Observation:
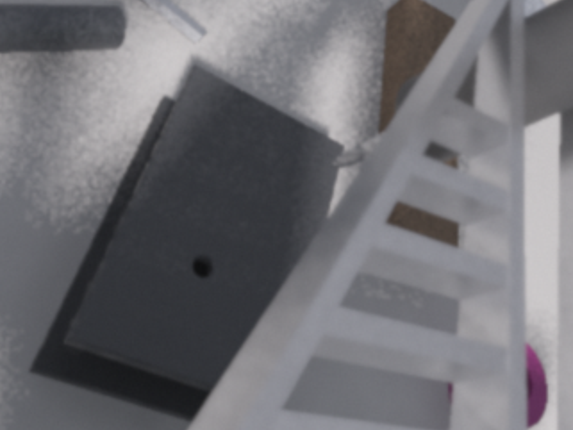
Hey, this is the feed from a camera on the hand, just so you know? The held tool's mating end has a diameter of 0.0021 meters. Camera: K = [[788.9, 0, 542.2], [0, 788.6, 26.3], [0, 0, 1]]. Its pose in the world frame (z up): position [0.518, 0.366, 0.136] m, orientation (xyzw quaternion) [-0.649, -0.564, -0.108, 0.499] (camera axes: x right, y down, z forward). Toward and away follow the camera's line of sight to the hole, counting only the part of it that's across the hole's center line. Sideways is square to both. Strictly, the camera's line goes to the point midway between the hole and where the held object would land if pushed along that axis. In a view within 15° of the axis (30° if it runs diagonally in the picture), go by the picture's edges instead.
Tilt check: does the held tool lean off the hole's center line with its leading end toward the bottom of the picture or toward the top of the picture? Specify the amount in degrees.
Up, 8 degrees

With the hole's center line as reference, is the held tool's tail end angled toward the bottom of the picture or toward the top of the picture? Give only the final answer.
Down

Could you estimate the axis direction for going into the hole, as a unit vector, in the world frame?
[0.00, 0.00, -1.00]

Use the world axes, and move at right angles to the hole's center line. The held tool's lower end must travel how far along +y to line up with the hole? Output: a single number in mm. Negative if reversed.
4

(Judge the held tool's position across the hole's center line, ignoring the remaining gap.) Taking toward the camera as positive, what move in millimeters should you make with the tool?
-4 mm

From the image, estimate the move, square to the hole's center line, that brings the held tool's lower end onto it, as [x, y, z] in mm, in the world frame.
[-1.9, 3.8, 0.0]

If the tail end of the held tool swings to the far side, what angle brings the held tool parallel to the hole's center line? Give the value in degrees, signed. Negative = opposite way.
6

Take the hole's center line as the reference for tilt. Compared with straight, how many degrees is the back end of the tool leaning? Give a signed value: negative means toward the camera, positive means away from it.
-6°

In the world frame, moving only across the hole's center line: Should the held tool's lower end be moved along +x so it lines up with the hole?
No

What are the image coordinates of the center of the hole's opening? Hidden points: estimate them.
(203, 266)

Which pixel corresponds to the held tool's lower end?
(332, 166)

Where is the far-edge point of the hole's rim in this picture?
(211, 260)

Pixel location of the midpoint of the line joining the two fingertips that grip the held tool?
(542, 28)

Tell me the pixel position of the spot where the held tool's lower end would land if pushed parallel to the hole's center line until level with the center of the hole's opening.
(182, 280)
